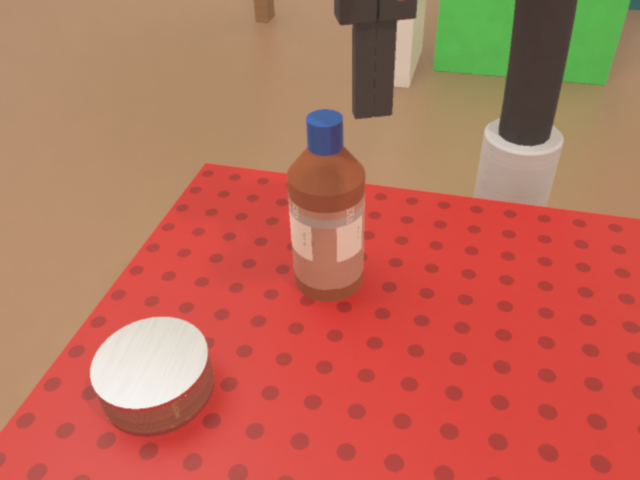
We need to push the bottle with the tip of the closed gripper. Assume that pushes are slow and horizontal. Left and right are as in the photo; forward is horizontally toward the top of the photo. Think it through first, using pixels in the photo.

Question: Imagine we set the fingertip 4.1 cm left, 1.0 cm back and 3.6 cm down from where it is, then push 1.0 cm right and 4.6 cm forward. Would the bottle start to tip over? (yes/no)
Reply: Center of mass: (327, 219)
Path: (315, 166) to (328, 134)
The push is 14.3 cm up, and the edge of the base is 3.1 cm past the center of mass.
Tipping takes table friction over about 0.2, and most tables have more.
Answer: yes
